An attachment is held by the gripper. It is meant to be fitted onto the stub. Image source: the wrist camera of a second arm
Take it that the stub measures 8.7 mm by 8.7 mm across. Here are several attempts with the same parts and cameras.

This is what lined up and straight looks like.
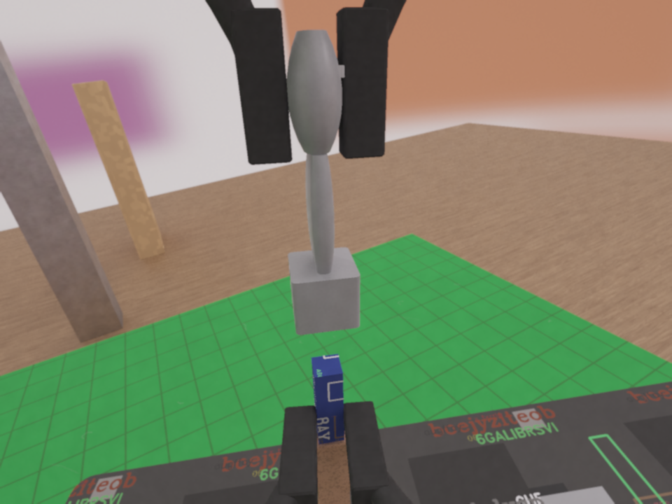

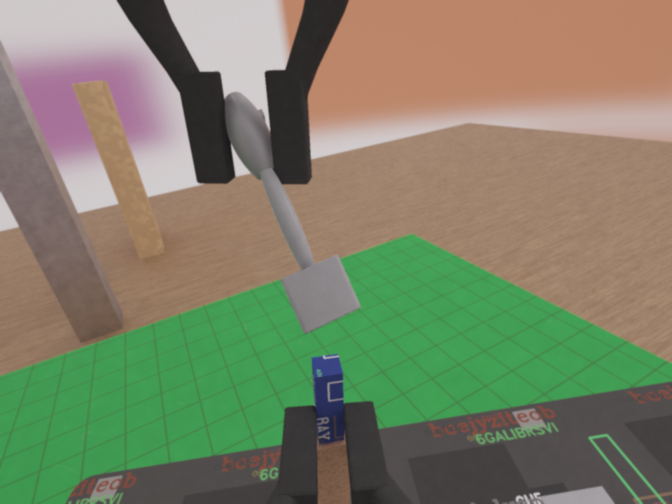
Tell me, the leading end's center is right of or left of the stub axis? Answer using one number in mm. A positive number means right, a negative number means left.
1.6
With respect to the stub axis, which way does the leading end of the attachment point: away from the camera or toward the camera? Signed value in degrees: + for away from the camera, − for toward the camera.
-27.3
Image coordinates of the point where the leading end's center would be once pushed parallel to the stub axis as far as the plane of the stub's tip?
(331, 359)

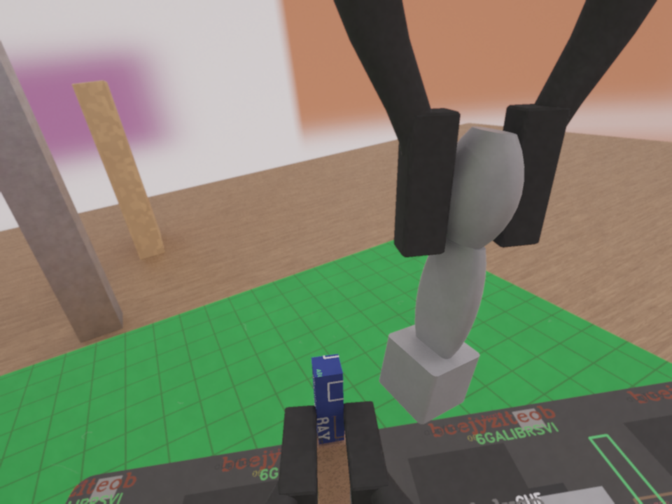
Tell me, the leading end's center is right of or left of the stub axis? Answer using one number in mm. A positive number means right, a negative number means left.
27.6
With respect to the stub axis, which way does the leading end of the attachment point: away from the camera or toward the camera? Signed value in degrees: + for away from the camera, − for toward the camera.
-2.1
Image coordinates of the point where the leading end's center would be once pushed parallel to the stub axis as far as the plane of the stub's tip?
(420, 395)

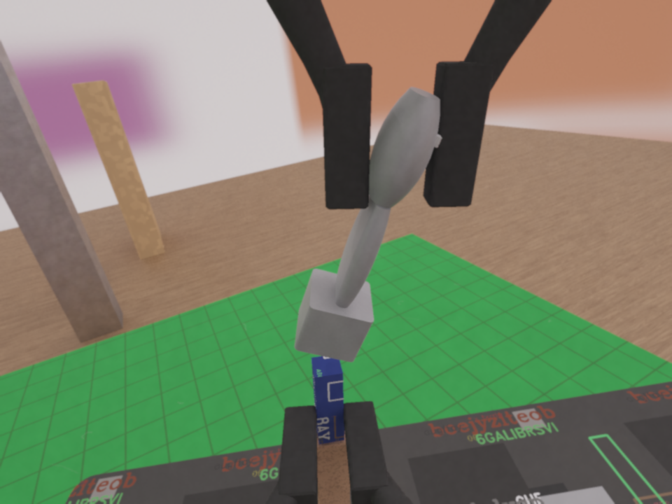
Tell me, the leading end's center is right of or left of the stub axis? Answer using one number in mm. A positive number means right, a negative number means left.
-0.1
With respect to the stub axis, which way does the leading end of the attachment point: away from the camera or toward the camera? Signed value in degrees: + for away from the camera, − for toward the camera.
7.3
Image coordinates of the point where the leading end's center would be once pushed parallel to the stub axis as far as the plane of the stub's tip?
(326, 365)

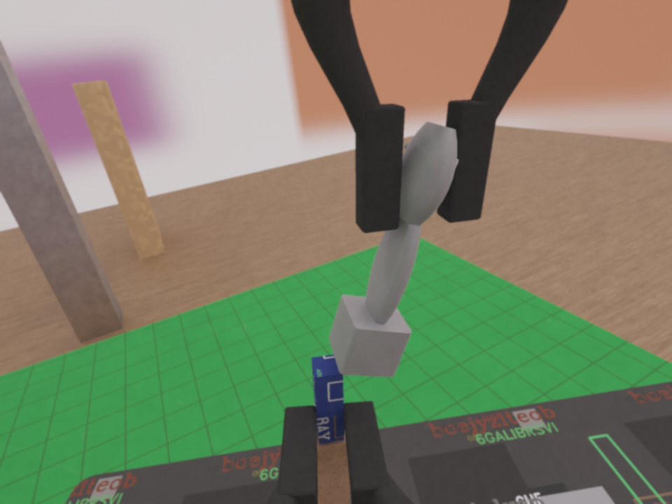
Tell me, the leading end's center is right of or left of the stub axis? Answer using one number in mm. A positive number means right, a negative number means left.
10.4
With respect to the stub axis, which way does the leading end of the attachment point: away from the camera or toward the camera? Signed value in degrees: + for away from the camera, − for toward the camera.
-4.0
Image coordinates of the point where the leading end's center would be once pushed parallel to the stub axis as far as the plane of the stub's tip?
(360, 362)
